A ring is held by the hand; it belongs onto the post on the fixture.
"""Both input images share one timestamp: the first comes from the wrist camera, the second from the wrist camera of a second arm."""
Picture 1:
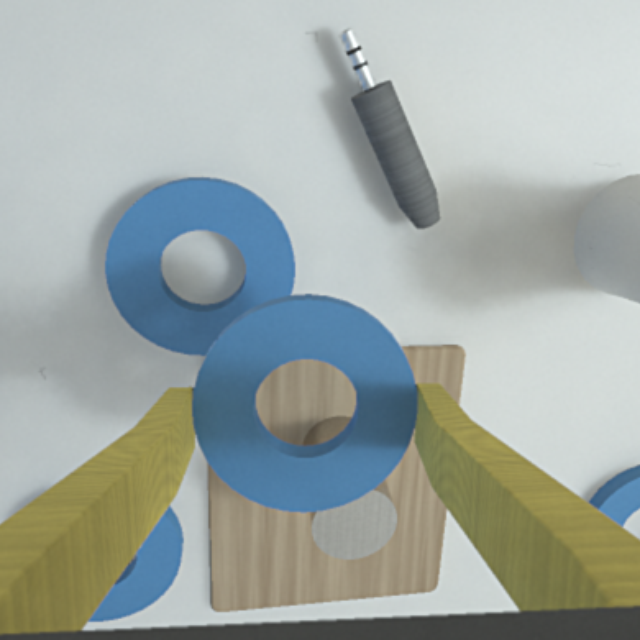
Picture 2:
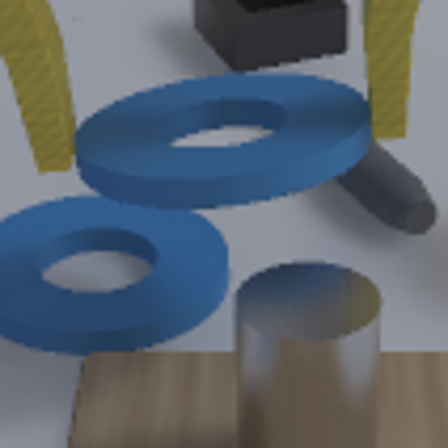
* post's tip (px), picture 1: (354, 524)
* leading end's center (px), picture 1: (306, 399)
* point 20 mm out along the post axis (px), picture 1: (371, 599)
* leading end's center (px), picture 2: (224, 152)
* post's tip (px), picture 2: (307, 300)
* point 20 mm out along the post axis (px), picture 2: (308, 172)
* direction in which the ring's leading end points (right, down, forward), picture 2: [0.12, 0.87, 0.48]
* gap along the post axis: 3.6 mm
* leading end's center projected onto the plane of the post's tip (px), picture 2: (224, 172)
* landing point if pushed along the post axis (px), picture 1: (304, 389)
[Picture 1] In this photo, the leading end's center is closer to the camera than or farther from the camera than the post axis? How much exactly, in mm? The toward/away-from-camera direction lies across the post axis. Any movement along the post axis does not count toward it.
closer, 37.7 mm
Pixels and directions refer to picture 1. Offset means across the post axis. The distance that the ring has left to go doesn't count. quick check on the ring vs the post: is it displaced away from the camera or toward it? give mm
toward the camera, 37.7 mm
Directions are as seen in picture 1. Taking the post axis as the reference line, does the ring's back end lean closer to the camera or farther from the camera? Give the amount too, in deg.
closer, 8 deg
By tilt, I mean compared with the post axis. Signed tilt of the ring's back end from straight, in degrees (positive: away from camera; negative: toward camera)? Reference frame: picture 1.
-8°
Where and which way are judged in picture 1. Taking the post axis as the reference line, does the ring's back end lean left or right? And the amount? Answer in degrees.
left, 4 deg
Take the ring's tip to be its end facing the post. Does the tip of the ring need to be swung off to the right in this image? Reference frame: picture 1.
No.
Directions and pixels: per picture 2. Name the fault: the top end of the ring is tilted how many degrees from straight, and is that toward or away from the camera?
8 degrees away from the camera
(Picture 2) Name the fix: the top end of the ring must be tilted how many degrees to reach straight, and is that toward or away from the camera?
8 degrees toward the camera
